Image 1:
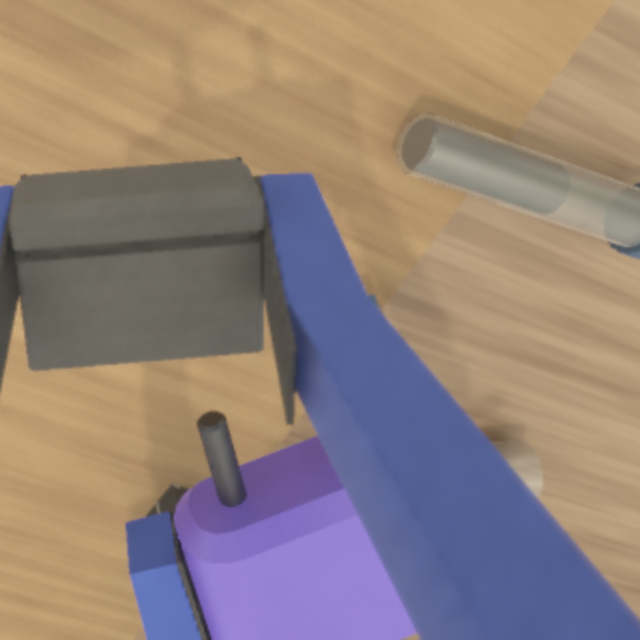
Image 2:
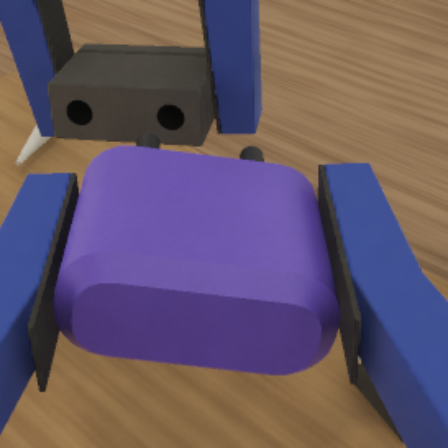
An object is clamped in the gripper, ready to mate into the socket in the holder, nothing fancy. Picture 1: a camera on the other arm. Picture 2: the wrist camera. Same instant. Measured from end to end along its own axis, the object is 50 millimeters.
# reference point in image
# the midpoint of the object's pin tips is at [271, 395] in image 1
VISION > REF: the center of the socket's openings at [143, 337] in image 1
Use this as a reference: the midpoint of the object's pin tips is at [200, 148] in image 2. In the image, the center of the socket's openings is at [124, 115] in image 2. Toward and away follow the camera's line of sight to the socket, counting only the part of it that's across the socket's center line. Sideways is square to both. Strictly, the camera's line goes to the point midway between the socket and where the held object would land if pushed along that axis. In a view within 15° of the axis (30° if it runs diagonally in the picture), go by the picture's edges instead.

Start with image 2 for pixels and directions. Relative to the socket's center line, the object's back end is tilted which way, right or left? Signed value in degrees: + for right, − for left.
10
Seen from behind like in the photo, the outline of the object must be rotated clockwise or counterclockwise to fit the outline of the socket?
counterclockwise
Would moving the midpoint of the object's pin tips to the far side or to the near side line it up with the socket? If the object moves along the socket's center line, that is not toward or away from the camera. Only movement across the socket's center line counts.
Far side
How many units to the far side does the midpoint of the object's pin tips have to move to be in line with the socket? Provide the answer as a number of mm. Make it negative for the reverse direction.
8.7
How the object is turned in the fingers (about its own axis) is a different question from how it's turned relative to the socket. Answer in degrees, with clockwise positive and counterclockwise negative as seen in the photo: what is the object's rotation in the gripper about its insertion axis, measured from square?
+10°
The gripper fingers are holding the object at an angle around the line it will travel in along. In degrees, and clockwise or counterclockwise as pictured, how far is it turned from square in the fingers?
10 degrees, clockwise
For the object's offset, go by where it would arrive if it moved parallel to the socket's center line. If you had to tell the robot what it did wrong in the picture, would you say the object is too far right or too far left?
I'd say it's too far right.
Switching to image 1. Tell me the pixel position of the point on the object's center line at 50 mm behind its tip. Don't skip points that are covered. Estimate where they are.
[328, 627]
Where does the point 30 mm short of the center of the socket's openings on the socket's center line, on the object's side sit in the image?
[154, 502]
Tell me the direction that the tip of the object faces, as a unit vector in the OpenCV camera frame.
[-0.26, -0.87, -0.43]
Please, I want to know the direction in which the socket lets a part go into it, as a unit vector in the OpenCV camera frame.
[-0.07, -0.90, -0.42]
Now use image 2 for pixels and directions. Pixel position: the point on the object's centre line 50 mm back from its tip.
[196, 329]
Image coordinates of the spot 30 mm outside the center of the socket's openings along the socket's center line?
[74, 190]
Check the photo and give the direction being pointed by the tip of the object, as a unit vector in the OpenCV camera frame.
[0.02, -0.49, 0.87]
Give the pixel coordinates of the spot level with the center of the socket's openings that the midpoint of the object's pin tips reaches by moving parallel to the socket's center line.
[212, 120]
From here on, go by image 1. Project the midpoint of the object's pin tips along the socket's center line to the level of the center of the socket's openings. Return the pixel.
[271, 325]
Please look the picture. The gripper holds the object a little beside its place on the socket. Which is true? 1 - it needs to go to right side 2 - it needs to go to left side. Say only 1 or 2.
2
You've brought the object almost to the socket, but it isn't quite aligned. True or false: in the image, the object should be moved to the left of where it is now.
True
